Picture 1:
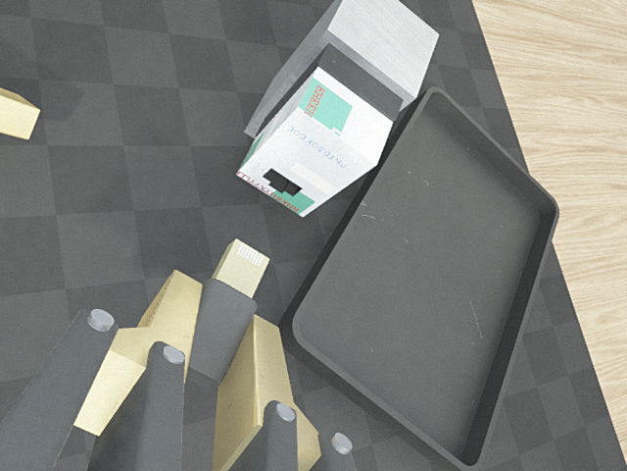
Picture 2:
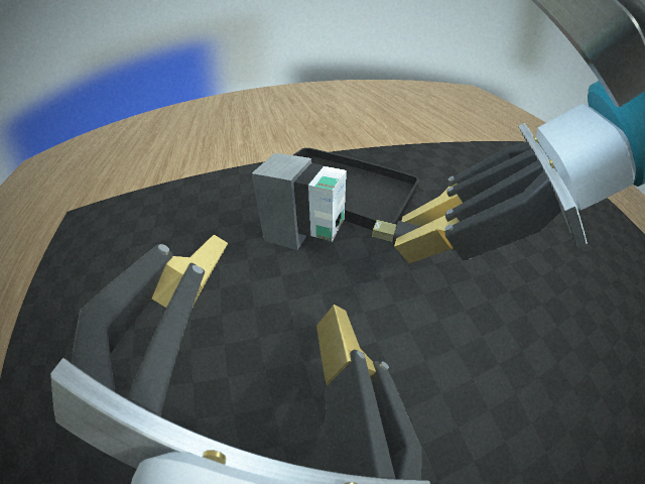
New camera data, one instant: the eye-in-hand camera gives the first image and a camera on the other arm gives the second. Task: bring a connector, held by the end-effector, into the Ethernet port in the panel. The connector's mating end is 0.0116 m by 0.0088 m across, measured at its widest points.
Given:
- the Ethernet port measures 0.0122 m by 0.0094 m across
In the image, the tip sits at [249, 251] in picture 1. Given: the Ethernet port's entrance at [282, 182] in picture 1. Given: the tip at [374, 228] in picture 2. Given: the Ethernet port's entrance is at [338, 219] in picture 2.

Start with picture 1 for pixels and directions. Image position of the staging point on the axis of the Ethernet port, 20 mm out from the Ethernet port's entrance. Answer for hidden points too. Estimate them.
[258, 232]

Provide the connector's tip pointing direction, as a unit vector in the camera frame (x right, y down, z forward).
[0.34, -0.80, 0.49]

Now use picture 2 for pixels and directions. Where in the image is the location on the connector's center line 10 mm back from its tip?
[387, 231]

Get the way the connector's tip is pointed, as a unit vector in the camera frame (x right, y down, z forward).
[-0.93, -0.25, 0.26]

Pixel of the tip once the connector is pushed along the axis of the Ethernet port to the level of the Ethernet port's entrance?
[338, 219]

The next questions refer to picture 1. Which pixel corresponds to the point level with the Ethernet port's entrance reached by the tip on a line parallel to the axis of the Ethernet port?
[282, 182]

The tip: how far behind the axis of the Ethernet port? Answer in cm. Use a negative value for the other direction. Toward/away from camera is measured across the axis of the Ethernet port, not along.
0.0
